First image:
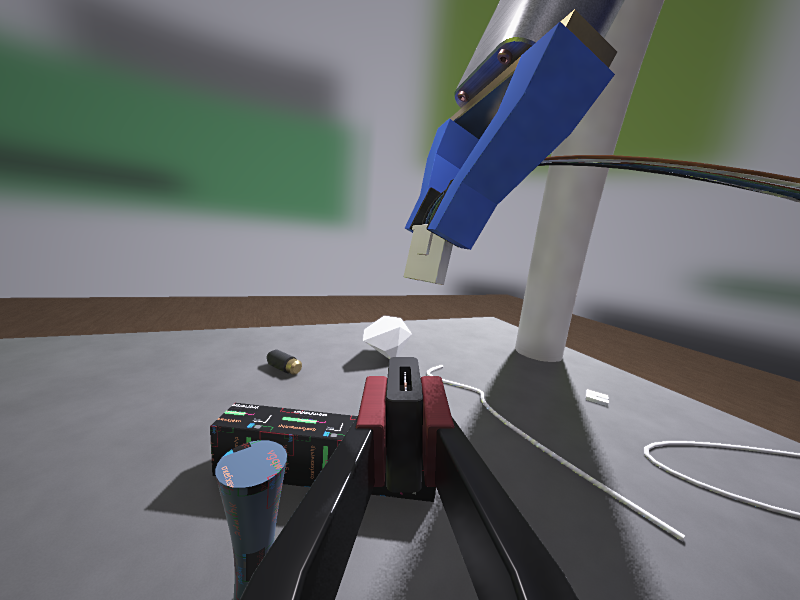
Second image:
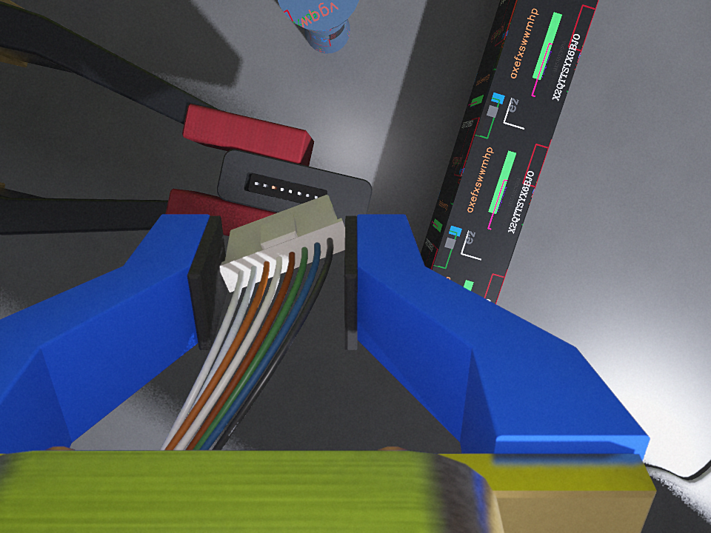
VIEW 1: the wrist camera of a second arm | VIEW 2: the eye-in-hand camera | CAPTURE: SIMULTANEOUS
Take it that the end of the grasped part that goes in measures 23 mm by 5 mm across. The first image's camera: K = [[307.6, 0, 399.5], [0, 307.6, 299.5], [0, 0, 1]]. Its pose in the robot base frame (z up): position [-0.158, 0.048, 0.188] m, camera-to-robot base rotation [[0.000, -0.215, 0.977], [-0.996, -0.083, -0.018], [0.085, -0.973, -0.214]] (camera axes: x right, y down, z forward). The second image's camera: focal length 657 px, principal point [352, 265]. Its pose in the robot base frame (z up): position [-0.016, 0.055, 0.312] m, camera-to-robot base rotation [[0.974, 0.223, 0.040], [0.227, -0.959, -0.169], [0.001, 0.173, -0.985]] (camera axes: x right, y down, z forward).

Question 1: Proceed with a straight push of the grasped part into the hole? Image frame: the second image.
No. Tilt the grasped part's rear end 5.6° to the left and 14.1° toward the top of the picture, pivoting on its leading end. Twist it 33.2° clockwise, as seen from its rear end. Move the grasped part 2.6 mm to the left and 8.0 mm toward the top of the picture. Then push it straight in.
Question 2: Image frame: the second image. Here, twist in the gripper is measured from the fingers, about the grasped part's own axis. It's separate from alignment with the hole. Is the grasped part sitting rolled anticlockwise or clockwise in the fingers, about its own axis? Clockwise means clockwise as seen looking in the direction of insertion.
Anticlockwise
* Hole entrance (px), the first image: [405, 377]
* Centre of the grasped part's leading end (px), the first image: [422, 281]
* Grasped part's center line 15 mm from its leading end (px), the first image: [430, 246]
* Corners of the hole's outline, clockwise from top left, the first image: [399, 366], [410, 366], [412, 390], [399, 390]
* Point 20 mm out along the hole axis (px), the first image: [405, 335]
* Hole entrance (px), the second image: [285, 190]
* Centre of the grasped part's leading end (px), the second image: [282, 222]
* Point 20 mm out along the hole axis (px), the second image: [279, 188]
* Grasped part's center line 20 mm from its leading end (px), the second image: [285, 250]
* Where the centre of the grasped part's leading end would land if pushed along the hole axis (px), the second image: [295, 218]
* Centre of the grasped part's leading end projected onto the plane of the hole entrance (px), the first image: [420, 373]
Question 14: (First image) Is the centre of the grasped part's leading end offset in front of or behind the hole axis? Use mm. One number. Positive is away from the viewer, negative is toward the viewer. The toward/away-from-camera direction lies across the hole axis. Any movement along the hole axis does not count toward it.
4.7
